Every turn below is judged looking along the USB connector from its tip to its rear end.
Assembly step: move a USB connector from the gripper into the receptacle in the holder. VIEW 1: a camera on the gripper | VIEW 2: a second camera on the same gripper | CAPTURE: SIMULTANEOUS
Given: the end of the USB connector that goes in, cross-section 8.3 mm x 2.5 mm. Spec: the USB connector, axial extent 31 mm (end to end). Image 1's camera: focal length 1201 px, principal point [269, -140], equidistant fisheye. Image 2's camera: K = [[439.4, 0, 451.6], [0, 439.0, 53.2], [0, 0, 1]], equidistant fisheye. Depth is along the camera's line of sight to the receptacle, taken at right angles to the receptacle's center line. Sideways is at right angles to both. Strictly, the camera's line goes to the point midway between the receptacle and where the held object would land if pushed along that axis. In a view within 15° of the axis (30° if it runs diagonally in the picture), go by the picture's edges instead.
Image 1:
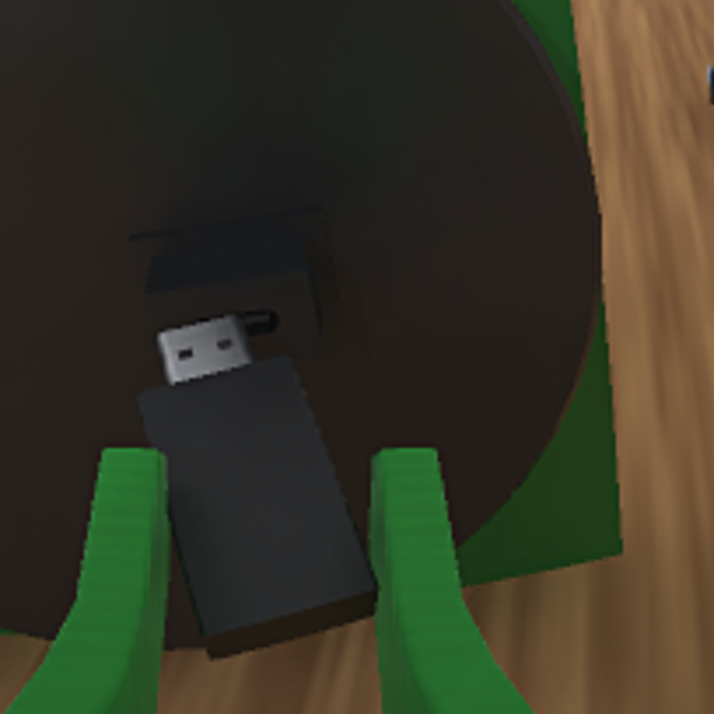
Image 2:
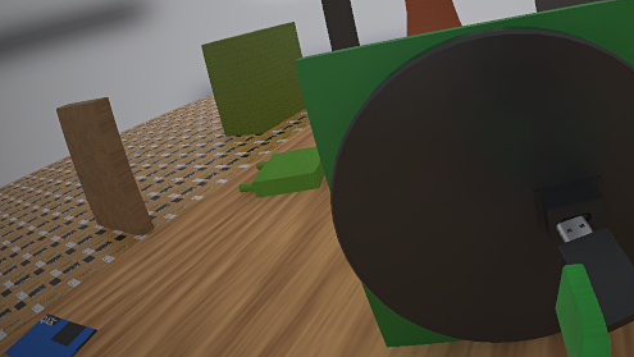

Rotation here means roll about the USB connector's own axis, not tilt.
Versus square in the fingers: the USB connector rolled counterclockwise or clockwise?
clockwise

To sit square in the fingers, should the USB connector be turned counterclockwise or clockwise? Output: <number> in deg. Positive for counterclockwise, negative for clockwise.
5
